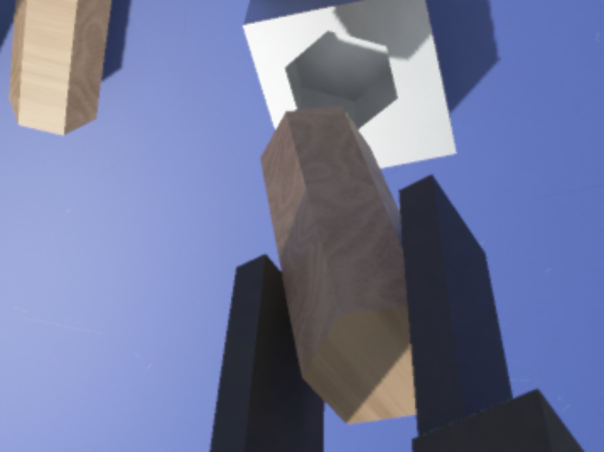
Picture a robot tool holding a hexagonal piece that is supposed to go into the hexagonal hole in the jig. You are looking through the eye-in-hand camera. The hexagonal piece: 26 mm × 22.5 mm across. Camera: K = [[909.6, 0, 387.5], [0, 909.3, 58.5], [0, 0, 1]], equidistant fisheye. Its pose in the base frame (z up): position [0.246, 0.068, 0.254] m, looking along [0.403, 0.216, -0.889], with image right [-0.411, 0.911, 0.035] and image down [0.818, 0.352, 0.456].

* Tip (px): x=315, y=152
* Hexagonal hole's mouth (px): x=341, y=83
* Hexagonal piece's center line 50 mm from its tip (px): x=352, y=267
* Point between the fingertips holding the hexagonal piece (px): x=360, y=255
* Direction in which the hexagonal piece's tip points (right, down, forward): [-0.20, -0.33, 0.92]
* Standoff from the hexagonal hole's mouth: 25 mm
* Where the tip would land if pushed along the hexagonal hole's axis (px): x=319, y=100
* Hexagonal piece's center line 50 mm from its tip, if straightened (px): x=307, y=297
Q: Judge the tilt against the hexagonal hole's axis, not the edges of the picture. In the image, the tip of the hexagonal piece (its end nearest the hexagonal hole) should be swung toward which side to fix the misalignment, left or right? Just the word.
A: right
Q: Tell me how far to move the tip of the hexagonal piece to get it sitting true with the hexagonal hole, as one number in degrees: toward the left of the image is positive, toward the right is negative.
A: -9.2°
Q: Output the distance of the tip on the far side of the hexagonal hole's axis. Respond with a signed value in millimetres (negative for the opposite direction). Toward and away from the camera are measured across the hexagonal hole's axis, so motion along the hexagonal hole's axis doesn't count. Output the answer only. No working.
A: 5
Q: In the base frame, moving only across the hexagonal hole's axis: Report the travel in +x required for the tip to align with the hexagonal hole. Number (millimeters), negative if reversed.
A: -7
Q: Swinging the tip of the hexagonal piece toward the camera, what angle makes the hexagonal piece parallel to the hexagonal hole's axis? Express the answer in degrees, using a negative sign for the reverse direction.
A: 8.1
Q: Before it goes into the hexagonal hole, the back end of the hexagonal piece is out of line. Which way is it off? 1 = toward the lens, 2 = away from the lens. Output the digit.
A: 1
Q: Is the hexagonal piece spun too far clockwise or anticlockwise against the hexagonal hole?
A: anticlockwise
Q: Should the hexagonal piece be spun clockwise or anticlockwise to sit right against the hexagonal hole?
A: clockwise
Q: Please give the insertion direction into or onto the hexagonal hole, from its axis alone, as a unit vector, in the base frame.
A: [0.00, 0.00, -1.00]
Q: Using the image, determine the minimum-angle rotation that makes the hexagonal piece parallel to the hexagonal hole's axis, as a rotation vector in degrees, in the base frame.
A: [6, 11, 0]
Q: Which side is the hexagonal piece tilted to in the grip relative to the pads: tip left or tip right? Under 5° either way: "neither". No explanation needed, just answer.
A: Left
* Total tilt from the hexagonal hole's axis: 12.3°
